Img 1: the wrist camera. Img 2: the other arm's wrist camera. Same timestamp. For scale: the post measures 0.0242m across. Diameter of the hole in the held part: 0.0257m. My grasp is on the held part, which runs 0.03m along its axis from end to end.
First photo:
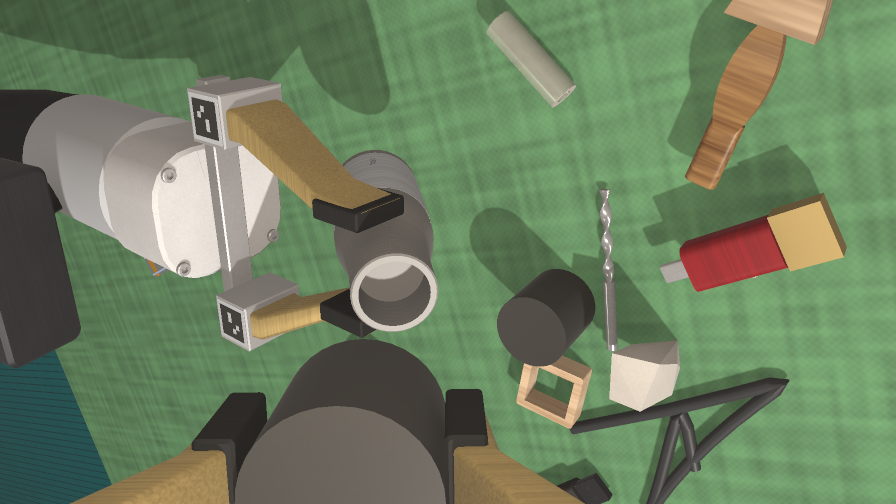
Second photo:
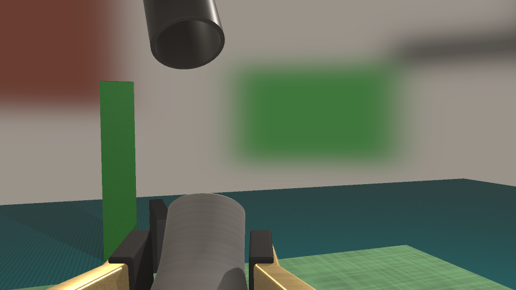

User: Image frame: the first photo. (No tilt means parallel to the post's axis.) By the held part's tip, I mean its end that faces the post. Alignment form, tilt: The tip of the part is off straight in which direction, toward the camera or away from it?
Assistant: The tip is off straight by 15° away from the camera.

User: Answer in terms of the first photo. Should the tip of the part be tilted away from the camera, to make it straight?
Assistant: No

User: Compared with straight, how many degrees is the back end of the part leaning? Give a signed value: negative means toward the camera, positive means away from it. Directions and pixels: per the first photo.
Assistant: -15°

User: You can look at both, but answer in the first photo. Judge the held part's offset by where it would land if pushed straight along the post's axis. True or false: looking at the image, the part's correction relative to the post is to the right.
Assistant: True

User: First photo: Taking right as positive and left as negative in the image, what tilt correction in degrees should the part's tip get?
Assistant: -8°

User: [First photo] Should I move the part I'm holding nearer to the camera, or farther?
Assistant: I should move it farther.
